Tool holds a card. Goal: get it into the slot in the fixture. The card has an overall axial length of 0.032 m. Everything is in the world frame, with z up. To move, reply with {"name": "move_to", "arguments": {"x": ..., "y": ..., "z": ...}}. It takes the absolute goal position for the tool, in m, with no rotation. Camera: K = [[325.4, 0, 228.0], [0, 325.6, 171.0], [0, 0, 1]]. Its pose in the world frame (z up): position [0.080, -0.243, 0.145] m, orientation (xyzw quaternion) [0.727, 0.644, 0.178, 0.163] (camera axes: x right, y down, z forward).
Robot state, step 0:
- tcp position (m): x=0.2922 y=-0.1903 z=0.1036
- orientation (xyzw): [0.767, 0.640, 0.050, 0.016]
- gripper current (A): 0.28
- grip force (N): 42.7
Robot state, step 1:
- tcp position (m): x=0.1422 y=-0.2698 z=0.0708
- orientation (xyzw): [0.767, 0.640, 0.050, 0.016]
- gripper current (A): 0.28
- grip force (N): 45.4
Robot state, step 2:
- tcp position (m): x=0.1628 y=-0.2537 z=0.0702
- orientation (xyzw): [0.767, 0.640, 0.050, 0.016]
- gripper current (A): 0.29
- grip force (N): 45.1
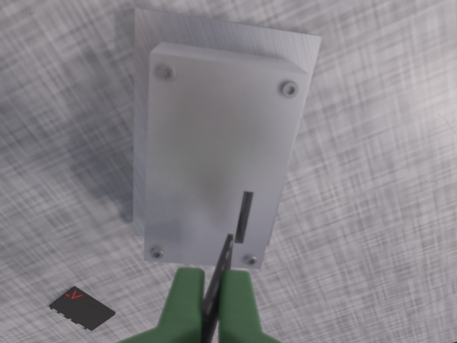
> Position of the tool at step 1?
x=0.1422 y=-0.2698 z=0.0708
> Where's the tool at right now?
x=0.1628 y=-0.2537 z=0.0702
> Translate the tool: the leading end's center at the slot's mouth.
{"name": "move_to", "arguments": {"x": 0.1583, "y": -0.2464, "z": 0.0532}}
